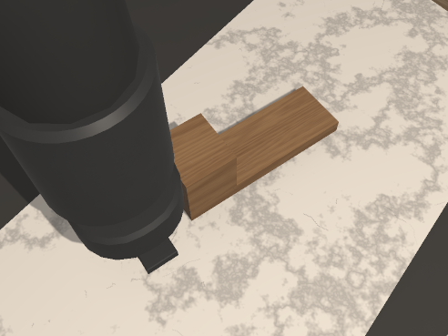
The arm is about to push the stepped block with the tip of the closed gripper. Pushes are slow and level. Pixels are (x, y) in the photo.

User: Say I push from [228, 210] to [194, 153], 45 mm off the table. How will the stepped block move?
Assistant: It slides, and turns clockwise by about 20° (seen from above).
